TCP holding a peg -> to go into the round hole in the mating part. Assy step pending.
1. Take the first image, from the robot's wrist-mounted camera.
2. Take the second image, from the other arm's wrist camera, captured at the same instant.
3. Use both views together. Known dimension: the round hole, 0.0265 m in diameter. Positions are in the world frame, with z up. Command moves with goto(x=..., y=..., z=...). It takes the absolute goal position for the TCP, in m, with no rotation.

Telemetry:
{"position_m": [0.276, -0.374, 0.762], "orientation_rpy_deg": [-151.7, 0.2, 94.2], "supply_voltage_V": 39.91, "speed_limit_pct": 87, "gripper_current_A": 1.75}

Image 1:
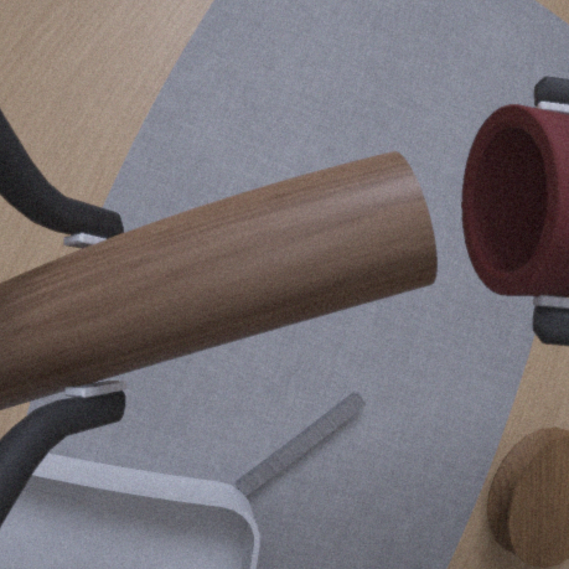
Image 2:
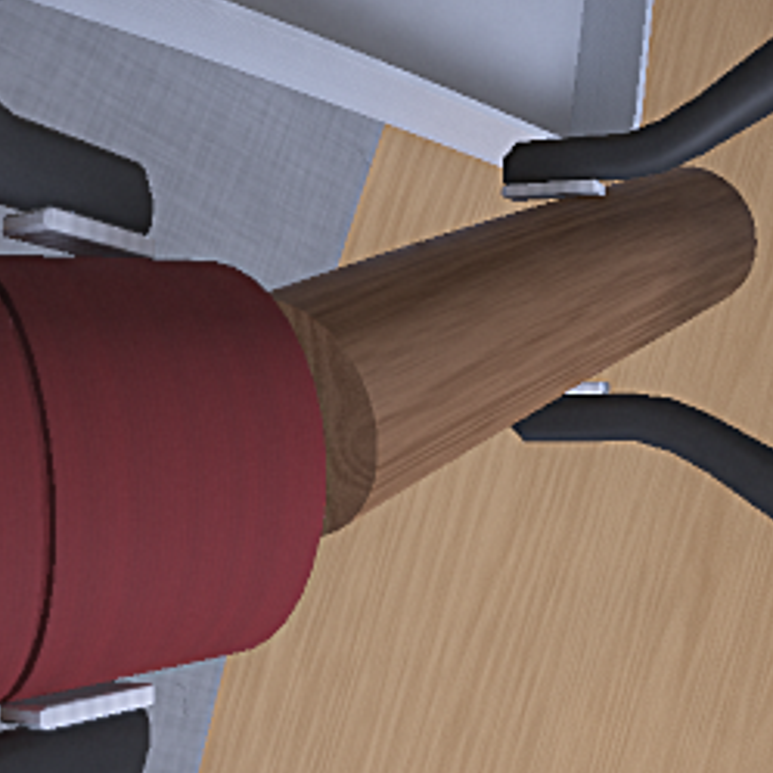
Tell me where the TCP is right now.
[0.276, -0.374, 0.762]
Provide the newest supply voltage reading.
39.91 V
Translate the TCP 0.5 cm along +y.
goto(x=0.276, y=-0.369, z=0.762)
